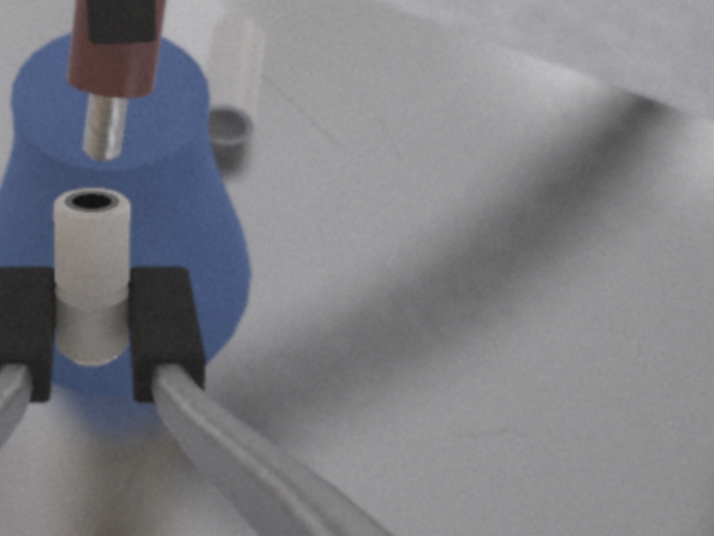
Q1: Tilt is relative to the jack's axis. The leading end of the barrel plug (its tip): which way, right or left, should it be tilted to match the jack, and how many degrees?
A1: Right, 7°
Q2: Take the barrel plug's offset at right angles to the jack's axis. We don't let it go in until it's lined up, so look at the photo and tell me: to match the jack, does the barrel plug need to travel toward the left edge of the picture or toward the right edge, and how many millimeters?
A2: Toward the left edge, 1 mm
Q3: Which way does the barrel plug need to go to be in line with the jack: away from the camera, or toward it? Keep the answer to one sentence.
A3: It needs to go toward the camera.
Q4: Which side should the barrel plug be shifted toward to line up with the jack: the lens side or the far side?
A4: the lens side
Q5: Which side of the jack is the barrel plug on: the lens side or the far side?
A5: the far side
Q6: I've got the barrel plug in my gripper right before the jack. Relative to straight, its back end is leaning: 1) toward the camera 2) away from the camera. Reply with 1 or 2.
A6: 1
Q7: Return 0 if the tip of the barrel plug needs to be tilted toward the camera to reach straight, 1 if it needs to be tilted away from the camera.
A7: 0
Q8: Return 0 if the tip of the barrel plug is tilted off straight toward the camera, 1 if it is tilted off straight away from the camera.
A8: 1
